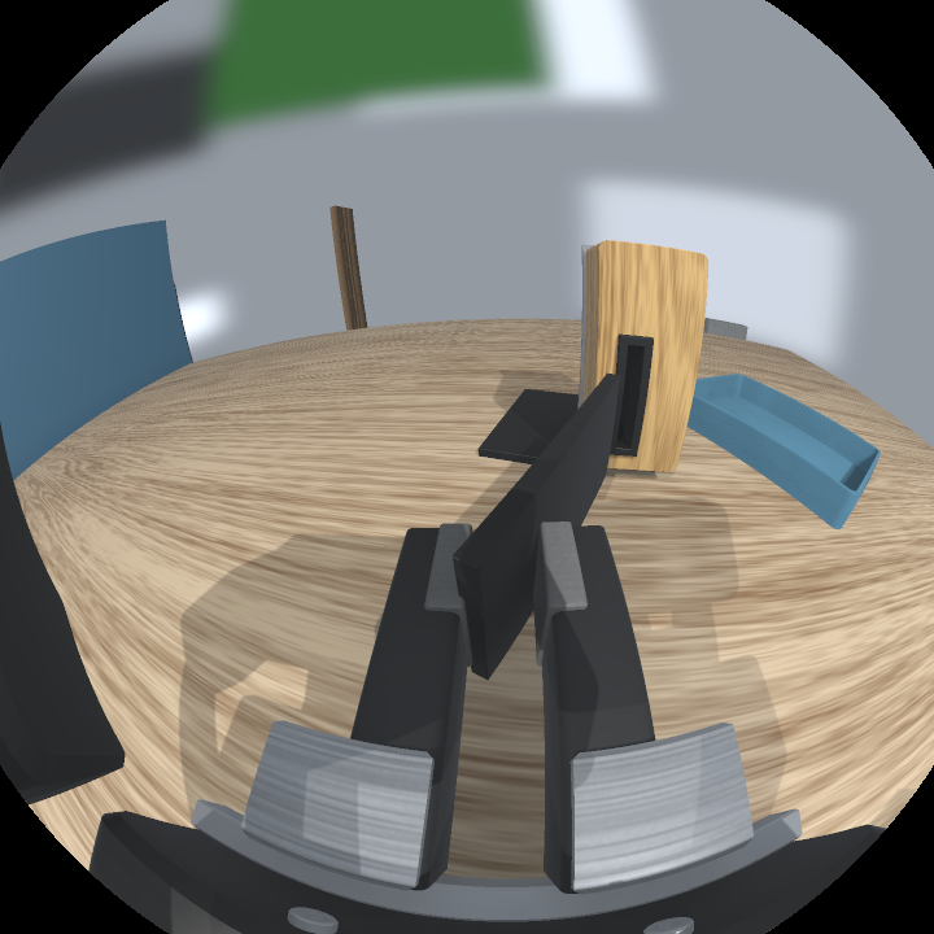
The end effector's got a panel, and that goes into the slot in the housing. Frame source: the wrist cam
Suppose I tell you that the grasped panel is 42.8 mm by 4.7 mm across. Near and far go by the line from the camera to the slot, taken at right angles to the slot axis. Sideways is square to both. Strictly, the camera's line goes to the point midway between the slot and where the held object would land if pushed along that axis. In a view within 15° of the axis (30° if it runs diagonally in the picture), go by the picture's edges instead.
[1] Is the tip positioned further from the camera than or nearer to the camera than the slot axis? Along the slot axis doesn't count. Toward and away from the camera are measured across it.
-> Further
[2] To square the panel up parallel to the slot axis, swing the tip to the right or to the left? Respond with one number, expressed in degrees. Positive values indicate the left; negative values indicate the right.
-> +18
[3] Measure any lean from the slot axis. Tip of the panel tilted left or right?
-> Right
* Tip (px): [607, 427]
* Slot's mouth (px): [630, 400]
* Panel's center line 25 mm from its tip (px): [590, 457]
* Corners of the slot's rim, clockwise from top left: [628, 345], [644, 346], [630, 449], [615, 448]
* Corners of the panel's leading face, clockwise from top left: [607, 372], [619, 375], [606, 474], [595, 472]
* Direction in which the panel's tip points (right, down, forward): [0.55, -0.49, 0.68]
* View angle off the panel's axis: 27 degrees
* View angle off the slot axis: 24 degrees
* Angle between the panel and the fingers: 29 degrees
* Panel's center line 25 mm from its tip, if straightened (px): [617, 461]
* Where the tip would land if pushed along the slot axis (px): [604, 416]
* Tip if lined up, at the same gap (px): [635, 410]
